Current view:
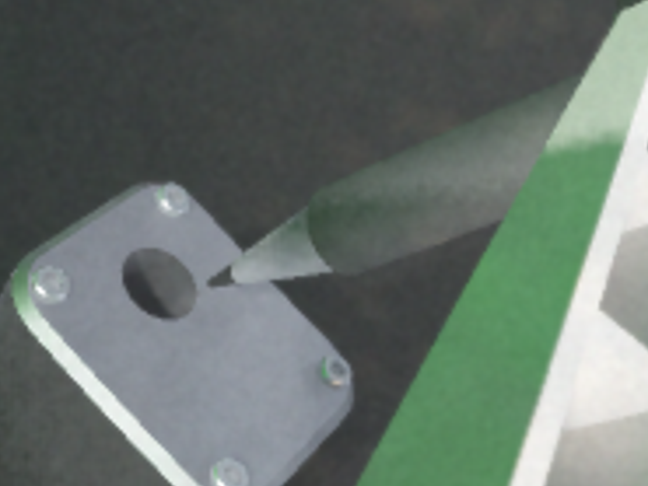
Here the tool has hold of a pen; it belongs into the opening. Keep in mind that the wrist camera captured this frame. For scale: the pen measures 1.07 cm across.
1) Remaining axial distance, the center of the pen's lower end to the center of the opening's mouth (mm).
9 mm
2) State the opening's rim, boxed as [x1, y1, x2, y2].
[121, 247, 197, 320]
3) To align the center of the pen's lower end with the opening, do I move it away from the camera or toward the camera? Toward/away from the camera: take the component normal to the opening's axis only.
away
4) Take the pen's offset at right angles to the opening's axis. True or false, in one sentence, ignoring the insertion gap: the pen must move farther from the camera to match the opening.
True, it must move farther from the camera.
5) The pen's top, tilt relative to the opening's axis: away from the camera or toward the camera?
toward
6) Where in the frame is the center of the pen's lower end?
(210, 283)
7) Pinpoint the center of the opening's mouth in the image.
(159, 283)
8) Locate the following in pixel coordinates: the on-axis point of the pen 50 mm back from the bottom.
(499, 165)
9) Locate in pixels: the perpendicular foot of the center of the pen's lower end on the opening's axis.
(189, 245)
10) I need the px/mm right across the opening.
7.4
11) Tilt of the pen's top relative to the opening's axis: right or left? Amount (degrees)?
right, 16.8 degrees
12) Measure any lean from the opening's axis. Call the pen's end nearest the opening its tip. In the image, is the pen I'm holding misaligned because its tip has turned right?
No
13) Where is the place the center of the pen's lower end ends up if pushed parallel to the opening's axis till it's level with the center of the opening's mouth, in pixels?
(180, 320)
